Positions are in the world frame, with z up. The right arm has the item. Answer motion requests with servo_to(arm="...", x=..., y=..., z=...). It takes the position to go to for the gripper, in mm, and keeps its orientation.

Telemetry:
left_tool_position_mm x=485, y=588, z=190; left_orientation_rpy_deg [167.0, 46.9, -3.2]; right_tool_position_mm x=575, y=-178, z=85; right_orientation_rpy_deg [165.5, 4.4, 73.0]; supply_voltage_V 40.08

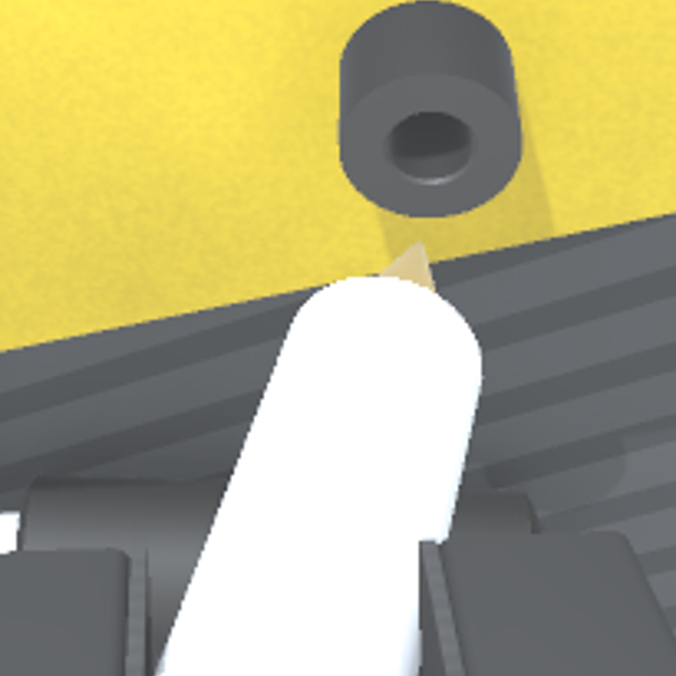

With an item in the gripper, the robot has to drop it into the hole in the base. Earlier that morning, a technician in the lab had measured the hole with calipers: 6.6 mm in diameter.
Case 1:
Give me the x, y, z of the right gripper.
x=575, y=-178, z=85
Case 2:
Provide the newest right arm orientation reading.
[165.5, 4.4, 73.0]
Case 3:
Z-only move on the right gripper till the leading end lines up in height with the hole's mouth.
servo_to(arm="right", x=575, y=-178, z=72)
